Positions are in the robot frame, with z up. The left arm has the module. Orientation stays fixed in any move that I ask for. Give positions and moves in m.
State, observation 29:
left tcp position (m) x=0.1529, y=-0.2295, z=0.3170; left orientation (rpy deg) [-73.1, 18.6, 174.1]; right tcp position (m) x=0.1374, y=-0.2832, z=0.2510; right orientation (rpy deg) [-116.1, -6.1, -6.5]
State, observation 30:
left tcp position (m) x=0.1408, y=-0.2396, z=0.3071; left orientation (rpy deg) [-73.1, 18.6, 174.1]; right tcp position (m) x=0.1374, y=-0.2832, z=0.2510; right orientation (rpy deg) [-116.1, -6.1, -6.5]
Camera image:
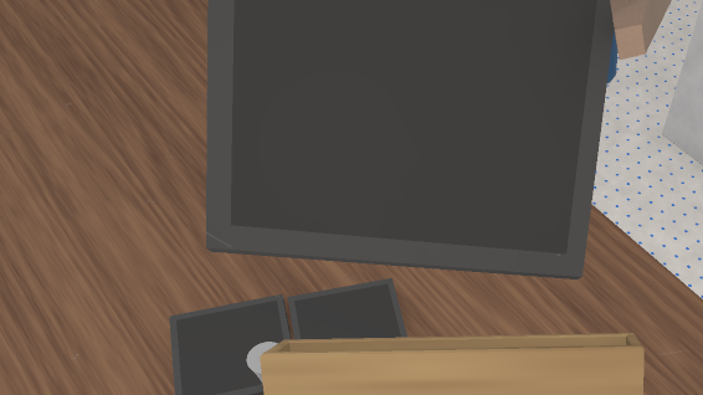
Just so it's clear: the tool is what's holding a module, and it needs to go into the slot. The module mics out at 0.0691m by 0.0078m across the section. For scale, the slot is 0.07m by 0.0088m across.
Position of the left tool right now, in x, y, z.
x=0.1408, y=-0.2396, z=0.3071
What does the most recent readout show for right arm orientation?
[-116.1, -6.1, -6.5]
